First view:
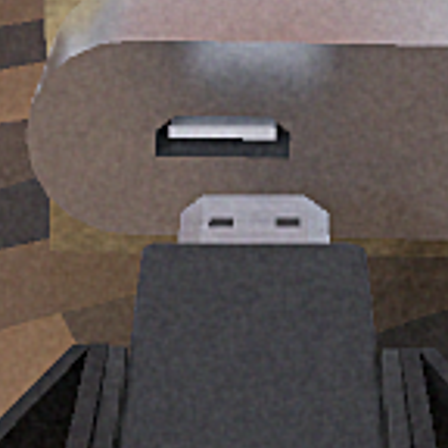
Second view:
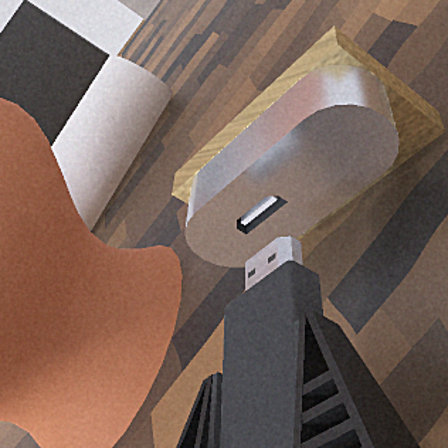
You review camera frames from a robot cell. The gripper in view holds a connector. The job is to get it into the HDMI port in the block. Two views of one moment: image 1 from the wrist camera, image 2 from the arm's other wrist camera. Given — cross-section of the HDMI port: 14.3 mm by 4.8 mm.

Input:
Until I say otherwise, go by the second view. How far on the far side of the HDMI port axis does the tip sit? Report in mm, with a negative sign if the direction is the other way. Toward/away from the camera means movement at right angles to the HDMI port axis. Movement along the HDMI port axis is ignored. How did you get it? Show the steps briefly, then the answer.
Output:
The second view: tip at (269, 253), HDMI port at (258, 213)
The first view: tip at (254, 214), HDMI port at (222, 136)
Let g be the gap along the axis, d the offset away from the second view's camera, and s the offset to the right in the second view
s ≈ 2.3 mm
In the second view it looks 8.0 mm out along the axis: 0.73 g + 0.69 d - 0.01 s = 8.0
In the first view it looks 3.6 mm across the axis (right is positive): -0.72 d + 0.69 s = 3.6
Solving: g = 13.6 mm, d = -2.8 mm
So: -2.8

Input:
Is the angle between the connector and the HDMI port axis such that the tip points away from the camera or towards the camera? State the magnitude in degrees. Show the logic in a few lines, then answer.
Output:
Tip at (269, 253)
30 mm back along its center line: (274, 395)
If it were straight, that would be at (269, 394)
The difference has a component of 1.0 px away from the camera
At about 3.13 px/mm, that's 1.0 / 3.13 = 0.3 mm
Its back end leans asin(0.3 / 30) = 1° that way, so its tip points towards the camera
So: Towards, 1 deg

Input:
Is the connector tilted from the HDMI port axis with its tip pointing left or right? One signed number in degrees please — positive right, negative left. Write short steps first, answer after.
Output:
Tip at (269, 253)
30 mm back along its center line: (274, 395)
If it were straight, that would be at (269, 394)
The difference has a component of 5.0 px right
At about 5.97 px/mm, that's 5.0 / 5.97 = 0.8 mm
Its back end leans asin(0.8 / 30) = 2° that way, so its tip points left
So: -2

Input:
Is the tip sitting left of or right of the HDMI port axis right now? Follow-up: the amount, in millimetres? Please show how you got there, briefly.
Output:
Tip at (269, 253), HDMI port at (258, 213)
Gap along the axis ≈ 13.7 mm
Pushed straight in, it lands at (269, 205)
Its miss has a component of 10.4 px right
Scale that way ≈ 4.45 px/mm
Offset = 10.4 / 4.45 = 2.3 mm
So: Right, 2.3 mm
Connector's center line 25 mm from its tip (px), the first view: (252, 414)
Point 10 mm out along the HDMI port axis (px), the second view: (258, 248)
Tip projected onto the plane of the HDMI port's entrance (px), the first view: (256, 137)
